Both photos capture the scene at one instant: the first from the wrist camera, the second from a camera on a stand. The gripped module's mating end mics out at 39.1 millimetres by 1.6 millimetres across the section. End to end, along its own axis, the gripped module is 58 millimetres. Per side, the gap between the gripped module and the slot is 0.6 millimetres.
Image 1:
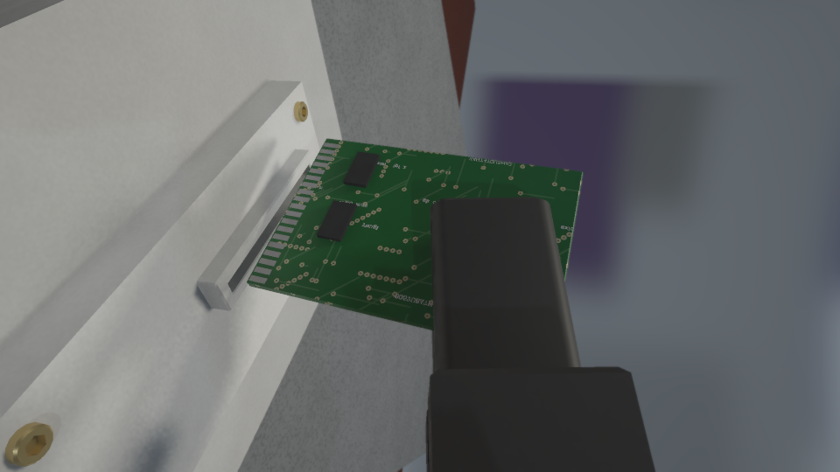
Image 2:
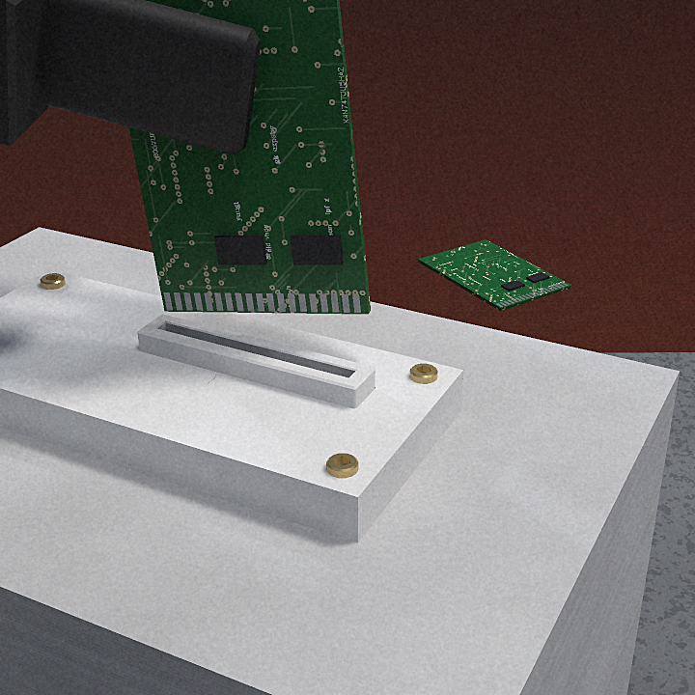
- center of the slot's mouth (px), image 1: (276, 220)
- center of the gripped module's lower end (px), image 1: (291, 205)
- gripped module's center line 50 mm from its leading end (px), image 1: (524, 247)
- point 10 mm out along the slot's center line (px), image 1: (317, 224)
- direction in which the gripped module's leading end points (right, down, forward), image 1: [-0.94, -0.17, 0.28]
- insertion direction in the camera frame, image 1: [-0.97, -0.10, 0.22]
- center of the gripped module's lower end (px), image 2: (265, 311)
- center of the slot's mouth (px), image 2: (252, 348)
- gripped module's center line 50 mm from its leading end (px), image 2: (223, 33)
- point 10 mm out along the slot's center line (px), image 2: (250, 298)
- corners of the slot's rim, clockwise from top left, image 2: (156, 327), (165, 321), (355, 369), (348, 377)
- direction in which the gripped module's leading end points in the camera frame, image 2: [0.10, 0.89, 0.45]
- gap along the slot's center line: 5.1 mm
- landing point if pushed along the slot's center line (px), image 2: (266, 336)
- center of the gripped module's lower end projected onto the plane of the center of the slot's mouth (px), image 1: (269, 203)
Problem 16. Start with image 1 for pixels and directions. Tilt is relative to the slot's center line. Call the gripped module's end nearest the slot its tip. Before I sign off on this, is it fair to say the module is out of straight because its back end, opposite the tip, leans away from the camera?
No
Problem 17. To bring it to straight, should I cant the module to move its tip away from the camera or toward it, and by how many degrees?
Tip toward the camera, 4°
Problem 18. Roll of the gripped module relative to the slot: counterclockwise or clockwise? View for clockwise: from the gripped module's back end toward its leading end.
counterclockwise
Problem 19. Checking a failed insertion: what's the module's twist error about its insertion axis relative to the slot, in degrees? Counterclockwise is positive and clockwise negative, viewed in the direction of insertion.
13°
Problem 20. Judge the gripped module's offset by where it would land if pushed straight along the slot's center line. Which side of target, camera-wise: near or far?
Near.
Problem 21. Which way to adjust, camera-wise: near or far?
Far.
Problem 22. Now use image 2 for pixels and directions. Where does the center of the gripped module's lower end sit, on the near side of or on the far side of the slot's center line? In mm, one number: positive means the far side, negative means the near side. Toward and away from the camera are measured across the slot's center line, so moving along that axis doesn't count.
4.2
